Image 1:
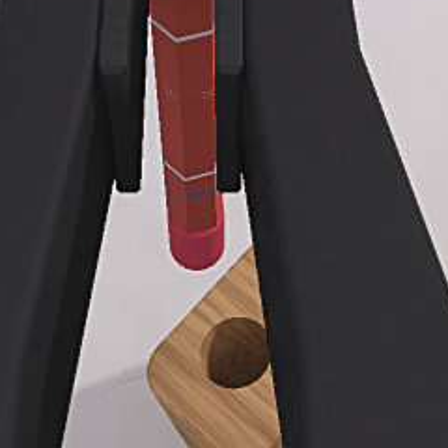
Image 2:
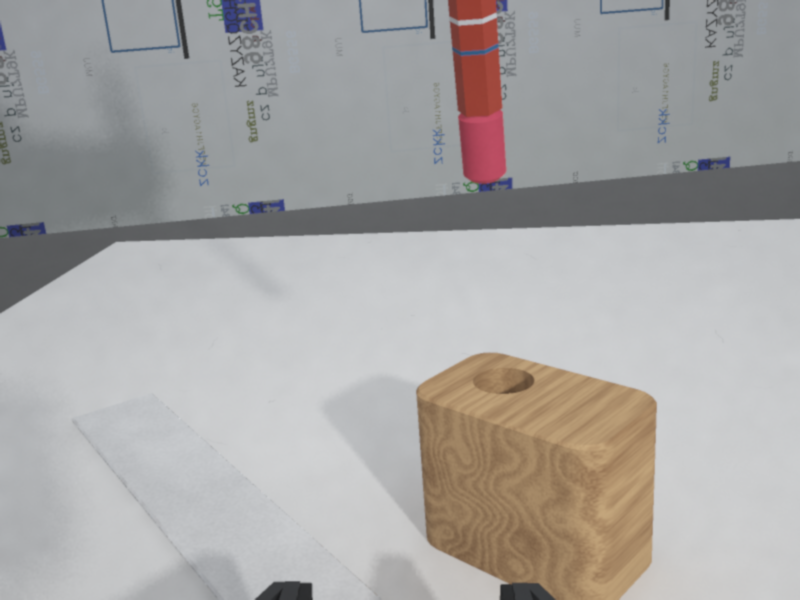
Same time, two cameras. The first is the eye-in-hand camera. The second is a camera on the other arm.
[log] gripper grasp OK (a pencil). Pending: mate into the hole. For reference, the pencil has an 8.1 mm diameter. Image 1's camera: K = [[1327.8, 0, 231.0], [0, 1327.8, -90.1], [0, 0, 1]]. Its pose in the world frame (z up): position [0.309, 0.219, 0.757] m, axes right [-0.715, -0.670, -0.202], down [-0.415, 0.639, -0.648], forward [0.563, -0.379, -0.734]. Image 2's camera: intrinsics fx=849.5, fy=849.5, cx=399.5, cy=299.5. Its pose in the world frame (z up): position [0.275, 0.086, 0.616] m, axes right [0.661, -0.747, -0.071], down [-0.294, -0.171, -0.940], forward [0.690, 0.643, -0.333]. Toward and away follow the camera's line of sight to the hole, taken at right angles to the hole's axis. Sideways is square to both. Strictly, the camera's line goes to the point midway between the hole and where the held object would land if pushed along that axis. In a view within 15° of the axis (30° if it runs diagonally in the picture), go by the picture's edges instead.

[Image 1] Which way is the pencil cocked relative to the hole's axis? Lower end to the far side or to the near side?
far side
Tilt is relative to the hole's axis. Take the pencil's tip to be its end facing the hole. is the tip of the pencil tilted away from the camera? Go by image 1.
yes
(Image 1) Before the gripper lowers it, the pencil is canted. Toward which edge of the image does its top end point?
Right
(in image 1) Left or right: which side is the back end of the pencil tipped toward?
Right
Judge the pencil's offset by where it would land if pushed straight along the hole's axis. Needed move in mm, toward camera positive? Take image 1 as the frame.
-3.7 mm
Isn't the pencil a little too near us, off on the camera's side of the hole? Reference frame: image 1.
Yes
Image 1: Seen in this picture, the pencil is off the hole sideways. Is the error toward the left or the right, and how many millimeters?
Toward the right, 1.8 mm
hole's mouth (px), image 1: [236, 352]
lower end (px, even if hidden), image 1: [197, 247]
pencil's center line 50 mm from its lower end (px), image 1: [188, 69]
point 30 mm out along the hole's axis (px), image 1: [197, 274]
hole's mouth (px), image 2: [503, 380]
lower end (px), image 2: [485, 176]
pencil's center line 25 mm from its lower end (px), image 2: [474, 43]
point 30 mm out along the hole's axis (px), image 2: [498, 241]
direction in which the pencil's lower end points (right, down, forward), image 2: [0.12, 0.85, 0.52]
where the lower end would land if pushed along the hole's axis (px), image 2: [493, 387]
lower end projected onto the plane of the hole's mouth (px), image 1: [253, 365]
